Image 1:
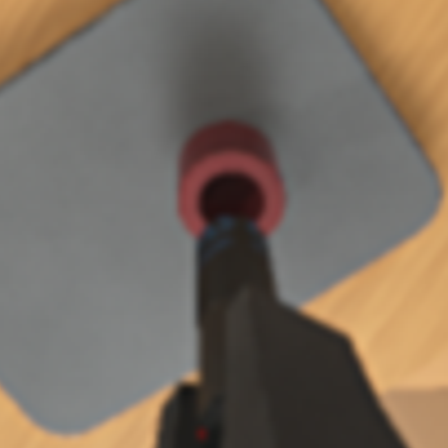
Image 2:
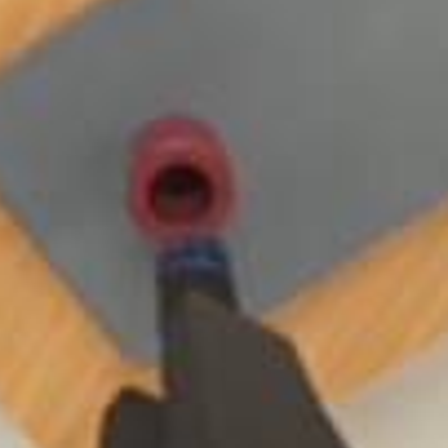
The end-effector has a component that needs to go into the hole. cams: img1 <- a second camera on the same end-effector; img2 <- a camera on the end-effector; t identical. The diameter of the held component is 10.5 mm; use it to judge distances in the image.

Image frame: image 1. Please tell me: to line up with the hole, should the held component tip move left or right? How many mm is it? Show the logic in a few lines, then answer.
Leading end at (232, 249), hole at (231, 202)
Gap along the axis ≈ 21.4 mm
Pushed straight in, it lands at (226, 192)
Its miss has a component of 4.2 px left
Scale that way ≈ 6.32 px/mm
Offset = 4.2 / 6.32 = 0.7 mm
Answer: right, 0.7 mm
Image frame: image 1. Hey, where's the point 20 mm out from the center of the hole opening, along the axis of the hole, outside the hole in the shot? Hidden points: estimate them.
(237, 256)
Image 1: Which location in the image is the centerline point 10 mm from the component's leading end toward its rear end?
(235, 281)
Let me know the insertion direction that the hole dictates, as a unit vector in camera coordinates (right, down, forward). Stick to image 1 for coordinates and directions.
[0.00, -0.24, 0.97]
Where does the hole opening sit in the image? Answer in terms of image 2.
(180, 195)
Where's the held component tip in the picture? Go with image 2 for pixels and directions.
(192, 263)
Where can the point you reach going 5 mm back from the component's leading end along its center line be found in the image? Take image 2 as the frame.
(194, 278)
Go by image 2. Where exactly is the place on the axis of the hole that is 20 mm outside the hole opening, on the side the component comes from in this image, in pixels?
(186, 247)
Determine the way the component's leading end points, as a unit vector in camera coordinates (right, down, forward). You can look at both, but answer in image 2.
[0.01, -0.24, 0.97]
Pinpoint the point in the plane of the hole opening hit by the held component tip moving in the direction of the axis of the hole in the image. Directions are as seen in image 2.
(185, 205)
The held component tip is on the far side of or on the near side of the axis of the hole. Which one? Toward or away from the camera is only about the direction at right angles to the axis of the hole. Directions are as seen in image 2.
far side
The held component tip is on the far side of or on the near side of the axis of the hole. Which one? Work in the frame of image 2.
far side
